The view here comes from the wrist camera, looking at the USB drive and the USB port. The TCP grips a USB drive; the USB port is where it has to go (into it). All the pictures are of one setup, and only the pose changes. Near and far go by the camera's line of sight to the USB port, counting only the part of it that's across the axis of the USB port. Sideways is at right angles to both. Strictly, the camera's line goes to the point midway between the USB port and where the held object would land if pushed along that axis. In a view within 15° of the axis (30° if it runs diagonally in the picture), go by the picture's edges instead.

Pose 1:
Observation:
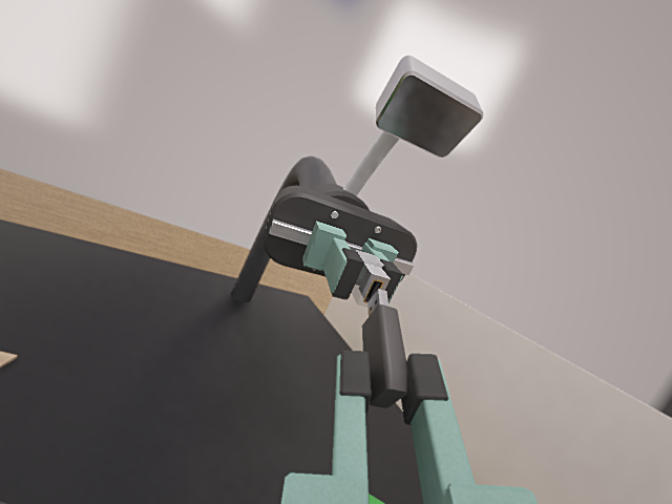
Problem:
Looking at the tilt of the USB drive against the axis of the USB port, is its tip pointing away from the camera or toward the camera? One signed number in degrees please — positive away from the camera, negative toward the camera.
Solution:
-8
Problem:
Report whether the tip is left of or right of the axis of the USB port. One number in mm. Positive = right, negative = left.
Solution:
0
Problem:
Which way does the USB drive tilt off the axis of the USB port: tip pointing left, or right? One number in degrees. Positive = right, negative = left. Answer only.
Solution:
19
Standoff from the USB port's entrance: 5 mm

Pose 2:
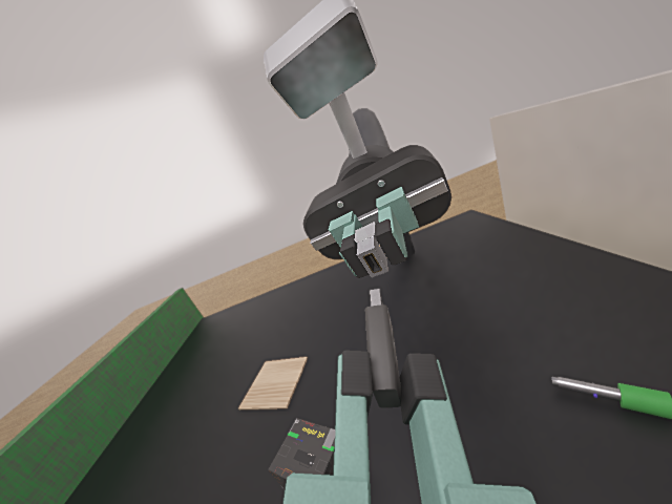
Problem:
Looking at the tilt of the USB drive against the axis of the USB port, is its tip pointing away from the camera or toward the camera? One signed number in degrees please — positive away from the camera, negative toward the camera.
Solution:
-5
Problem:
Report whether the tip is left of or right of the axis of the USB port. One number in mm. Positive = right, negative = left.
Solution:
2
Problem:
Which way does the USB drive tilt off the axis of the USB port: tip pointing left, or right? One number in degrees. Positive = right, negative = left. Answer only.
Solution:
-3
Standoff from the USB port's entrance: 26 mm
